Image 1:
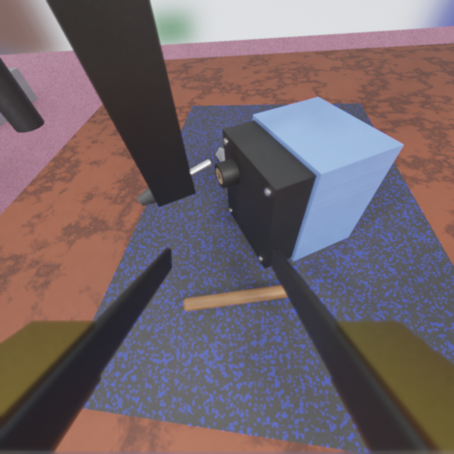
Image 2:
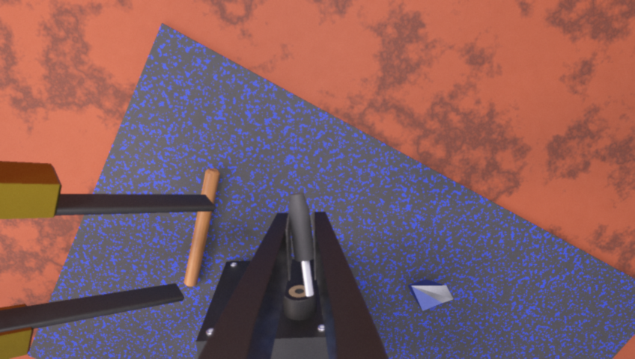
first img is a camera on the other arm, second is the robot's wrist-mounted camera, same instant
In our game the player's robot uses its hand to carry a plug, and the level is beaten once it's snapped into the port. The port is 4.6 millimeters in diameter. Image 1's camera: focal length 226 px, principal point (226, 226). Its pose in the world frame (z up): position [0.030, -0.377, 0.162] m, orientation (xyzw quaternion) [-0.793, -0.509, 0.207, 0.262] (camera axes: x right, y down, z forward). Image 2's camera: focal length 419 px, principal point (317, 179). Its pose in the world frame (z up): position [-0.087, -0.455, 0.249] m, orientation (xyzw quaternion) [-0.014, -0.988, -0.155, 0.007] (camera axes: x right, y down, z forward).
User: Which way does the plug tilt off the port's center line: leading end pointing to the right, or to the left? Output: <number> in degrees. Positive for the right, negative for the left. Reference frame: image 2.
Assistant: 5
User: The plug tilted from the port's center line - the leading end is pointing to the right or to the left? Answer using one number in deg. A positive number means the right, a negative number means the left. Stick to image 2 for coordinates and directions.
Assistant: 5
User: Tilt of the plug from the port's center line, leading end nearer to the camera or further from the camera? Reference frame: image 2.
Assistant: nearer
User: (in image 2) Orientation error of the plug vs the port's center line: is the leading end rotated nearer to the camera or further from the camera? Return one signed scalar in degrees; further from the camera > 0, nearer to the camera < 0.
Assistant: -11
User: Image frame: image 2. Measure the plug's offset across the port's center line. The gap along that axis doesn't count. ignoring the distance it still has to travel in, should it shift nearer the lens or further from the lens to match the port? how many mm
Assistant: further from the lens, 8.5 mm
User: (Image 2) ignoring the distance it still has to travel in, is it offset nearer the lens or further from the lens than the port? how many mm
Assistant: nearer the lens, 8.5 mm
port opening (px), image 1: (219, 176)
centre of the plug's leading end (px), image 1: (210, 161)
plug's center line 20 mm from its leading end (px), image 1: (181, 178)
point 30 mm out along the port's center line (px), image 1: (172, 191)
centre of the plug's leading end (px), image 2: (309, 295)
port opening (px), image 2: (299, 291)
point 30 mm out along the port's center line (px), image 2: (296, 234)
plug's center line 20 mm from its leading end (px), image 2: (304, 253)
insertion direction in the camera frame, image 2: [0.03, 0.95, 0.31]
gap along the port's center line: 2.8 mm
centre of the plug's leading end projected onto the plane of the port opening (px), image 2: (309, 300)
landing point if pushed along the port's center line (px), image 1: (214, 160)
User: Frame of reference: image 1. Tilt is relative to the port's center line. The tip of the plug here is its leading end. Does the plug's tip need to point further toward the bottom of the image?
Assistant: Yes
